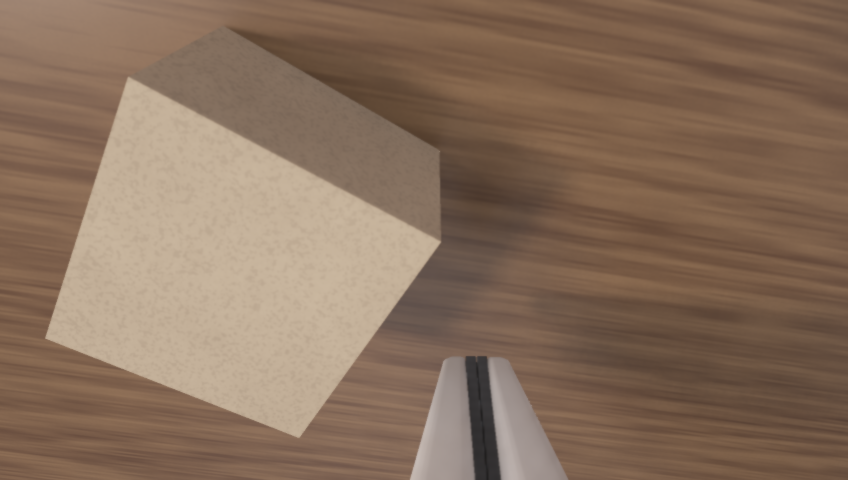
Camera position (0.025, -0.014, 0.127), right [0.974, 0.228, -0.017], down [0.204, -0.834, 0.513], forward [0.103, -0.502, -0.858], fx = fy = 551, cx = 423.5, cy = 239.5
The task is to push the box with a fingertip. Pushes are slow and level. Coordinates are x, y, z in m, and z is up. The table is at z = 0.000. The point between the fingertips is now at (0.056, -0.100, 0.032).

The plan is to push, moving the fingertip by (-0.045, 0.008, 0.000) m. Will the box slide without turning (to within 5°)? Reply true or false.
false
